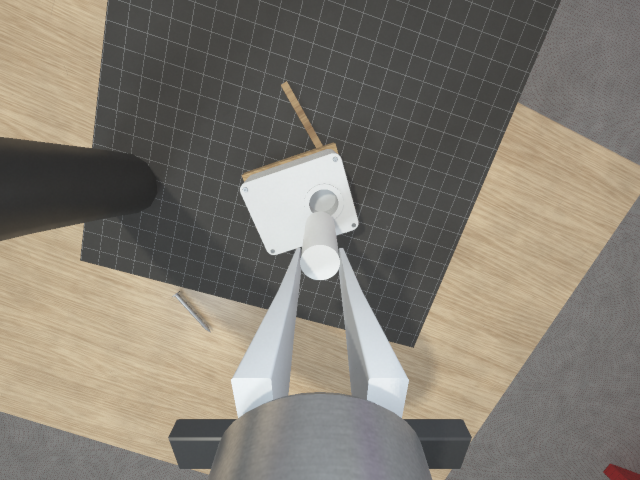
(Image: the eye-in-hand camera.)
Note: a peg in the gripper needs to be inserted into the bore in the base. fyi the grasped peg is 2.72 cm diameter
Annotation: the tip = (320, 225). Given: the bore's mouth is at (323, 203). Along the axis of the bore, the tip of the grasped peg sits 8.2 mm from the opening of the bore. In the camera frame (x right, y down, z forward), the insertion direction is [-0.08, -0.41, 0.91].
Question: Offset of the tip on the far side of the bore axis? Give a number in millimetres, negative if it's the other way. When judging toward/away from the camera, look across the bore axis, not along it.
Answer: 16.7
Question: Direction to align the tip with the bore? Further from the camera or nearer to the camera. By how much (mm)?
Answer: nearer, 16.7 mm
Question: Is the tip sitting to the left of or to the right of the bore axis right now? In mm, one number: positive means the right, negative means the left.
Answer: -8.6
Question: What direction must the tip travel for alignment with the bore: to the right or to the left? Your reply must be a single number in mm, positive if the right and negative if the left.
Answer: 8.6
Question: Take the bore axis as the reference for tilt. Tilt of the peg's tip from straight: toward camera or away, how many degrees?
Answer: Away, 1.9°
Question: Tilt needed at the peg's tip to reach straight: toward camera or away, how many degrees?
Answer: Toward, 1.9°
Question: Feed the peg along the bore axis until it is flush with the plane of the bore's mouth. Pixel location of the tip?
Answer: (319, 222)
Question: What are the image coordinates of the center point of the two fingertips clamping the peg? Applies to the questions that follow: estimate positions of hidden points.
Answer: (319, 258)
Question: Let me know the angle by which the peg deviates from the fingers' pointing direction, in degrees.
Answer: 0.0 deg
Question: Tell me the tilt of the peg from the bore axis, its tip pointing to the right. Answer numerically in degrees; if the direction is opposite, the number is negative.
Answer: 4.2
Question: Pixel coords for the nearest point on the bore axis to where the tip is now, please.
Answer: (324, 206)
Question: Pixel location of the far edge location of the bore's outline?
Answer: (327, 217)
